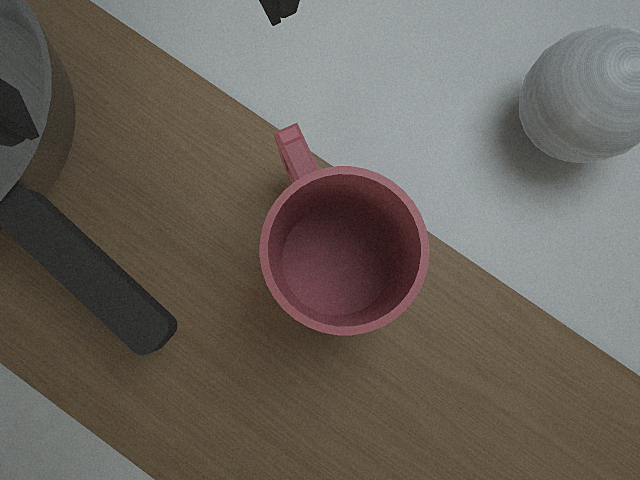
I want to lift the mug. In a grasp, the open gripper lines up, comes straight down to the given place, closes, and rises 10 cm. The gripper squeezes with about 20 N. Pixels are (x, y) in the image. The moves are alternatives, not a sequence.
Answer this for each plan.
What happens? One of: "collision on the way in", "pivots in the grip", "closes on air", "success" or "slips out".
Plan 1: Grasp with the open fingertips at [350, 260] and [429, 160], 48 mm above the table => success
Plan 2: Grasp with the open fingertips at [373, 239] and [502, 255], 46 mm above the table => success
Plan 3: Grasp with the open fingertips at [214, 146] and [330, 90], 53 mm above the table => closes on air
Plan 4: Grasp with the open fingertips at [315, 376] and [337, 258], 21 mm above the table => success
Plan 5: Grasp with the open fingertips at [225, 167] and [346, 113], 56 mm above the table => success
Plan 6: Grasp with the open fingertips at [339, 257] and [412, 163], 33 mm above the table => success
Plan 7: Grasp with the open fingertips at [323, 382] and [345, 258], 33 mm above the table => success
